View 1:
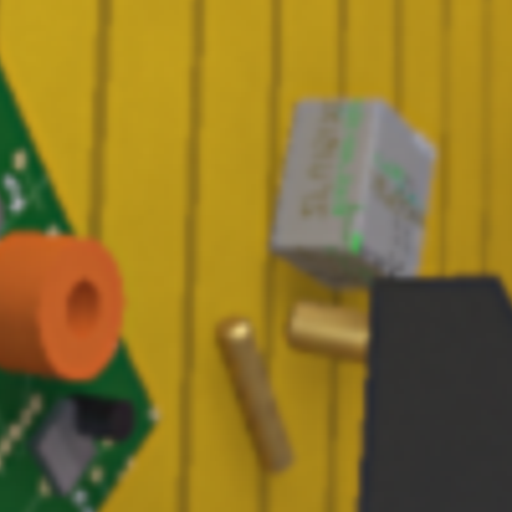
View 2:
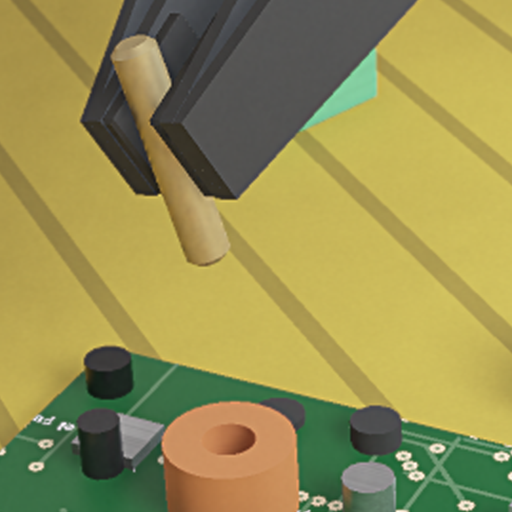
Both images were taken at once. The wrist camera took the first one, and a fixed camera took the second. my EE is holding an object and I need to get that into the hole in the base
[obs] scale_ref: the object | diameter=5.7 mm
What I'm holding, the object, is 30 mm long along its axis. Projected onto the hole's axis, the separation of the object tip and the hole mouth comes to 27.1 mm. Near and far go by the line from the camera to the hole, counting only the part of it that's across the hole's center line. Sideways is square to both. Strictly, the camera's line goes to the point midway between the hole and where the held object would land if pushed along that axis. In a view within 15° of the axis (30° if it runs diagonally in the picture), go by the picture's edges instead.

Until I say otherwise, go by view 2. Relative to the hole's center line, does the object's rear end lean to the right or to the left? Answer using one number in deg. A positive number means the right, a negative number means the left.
-14
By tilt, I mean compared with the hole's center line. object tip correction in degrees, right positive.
-14
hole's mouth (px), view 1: [83, 309]
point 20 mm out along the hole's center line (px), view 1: [229, 322]
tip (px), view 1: [289, 323]
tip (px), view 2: [210, 258]
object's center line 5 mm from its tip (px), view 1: [333, 332]
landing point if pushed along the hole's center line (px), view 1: [87, 305]
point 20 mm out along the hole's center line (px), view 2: [218, 305]
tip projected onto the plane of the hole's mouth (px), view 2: [224, 442]
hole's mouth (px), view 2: [228, 439]
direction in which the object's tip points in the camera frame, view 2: [0.32, 0.88, 0.36]
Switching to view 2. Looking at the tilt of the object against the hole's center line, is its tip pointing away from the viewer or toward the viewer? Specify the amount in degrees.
4° toward
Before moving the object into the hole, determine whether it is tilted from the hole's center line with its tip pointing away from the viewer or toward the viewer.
toward
